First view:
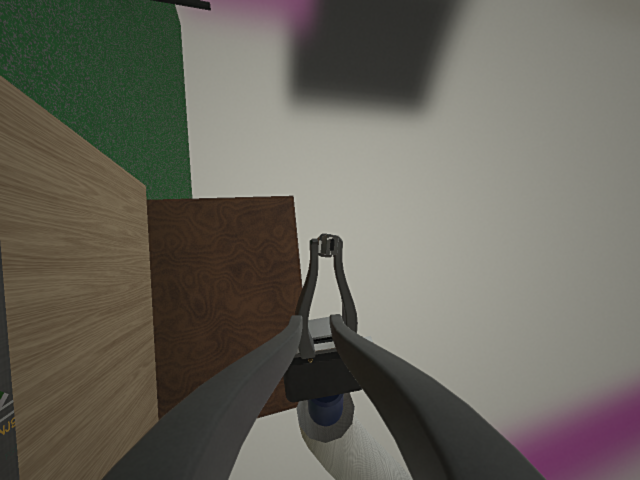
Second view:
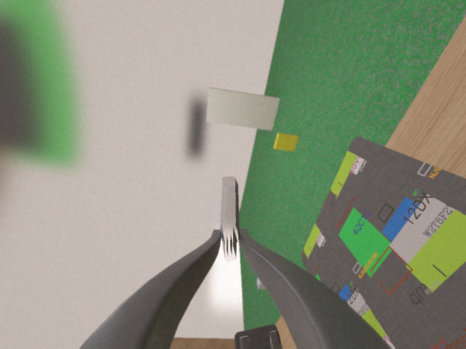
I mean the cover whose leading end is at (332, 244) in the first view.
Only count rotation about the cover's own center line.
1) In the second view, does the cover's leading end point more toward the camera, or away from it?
Away
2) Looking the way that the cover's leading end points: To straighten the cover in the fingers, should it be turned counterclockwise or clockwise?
Clockwise
